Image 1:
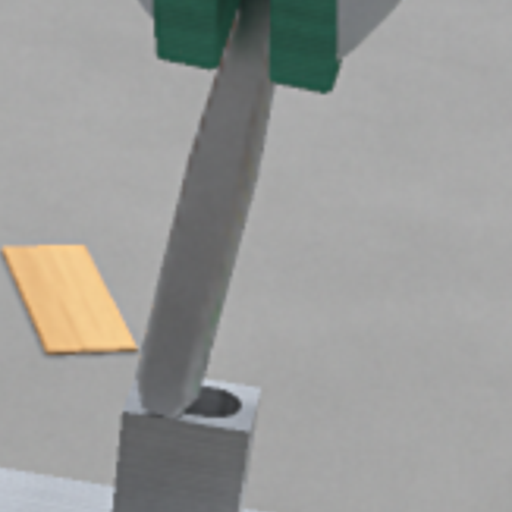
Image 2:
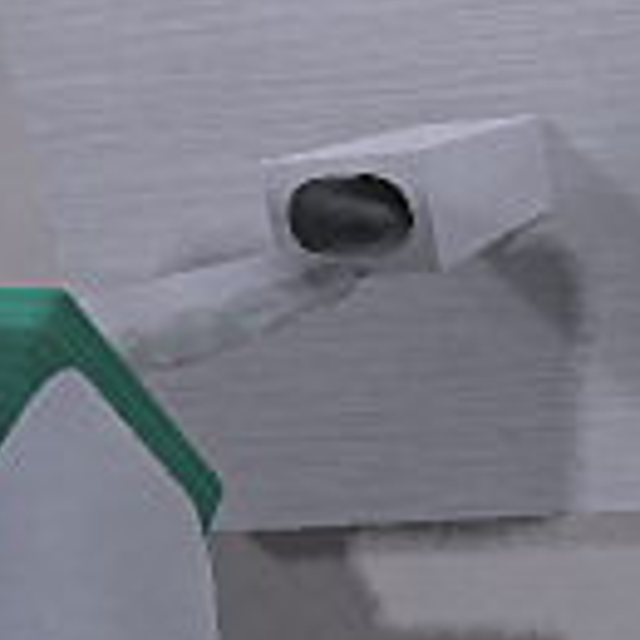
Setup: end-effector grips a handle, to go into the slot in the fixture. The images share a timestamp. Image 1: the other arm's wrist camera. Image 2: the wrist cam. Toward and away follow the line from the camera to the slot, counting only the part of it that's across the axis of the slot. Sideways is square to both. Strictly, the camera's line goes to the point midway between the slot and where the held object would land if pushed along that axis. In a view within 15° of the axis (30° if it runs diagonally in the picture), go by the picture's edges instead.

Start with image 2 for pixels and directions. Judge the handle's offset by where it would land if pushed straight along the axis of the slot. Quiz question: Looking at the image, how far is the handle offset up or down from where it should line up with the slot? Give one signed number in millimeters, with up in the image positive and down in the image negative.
-4.0 mm

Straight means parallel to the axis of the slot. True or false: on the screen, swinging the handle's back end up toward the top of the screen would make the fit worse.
True

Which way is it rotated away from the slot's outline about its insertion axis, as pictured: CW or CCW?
CW

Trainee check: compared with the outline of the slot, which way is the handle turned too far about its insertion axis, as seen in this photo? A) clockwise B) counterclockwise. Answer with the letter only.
A

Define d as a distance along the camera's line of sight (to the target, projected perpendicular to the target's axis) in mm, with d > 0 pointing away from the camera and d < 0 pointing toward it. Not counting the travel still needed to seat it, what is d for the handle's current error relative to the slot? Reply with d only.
5.1

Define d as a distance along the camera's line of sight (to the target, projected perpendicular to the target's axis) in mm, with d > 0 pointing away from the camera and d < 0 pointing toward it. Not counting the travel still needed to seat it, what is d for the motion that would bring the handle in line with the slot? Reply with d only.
-5.1

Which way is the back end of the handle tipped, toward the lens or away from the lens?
Toward the lens

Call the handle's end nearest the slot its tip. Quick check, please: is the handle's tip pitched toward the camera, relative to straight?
No

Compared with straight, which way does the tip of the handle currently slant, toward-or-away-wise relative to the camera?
Away from the camera
